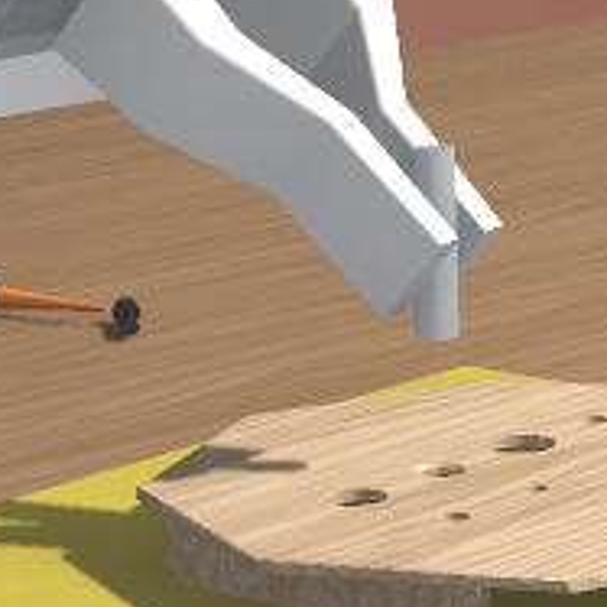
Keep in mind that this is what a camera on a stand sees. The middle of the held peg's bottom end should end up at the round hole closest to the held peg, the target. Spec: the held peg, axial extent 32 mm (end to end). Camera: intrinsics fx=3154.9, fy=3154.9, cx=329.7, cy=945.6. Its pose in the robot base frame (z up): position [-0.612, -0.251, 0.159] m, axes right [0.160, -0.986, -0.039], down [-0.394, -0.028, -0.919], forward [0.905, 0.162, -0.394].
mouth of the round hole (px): (439, 469)
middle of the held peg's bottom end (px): (436, 335)
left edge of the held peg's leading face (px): (415, 336)
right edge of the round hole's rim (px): (462, 469)
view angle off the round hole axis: 75°
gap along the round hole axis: 0.0238 m
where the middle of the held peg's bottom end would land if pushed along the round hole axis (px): (440, 470)
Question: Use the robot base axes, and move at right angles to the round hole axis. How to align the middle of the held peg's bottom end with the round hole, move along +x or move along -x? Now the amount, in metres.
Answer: +x, 0.0001 m
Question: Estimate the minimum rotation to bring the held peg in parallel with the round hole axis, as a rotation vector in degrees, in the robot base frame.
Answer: [0, 0, 0]
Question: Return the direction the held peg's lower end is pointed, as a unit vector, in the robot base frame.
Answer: [0.00, 0.00, -1.00]
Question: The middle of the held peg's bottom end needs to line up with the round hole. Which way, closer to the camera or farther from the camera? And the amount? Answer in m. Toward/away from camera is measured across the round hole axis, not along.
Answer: Unclear from this view: somewhere between 0.0070 m closer and 0.0030 m farther. A closer look or another angle would help.
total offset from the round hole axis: 0.0002 m
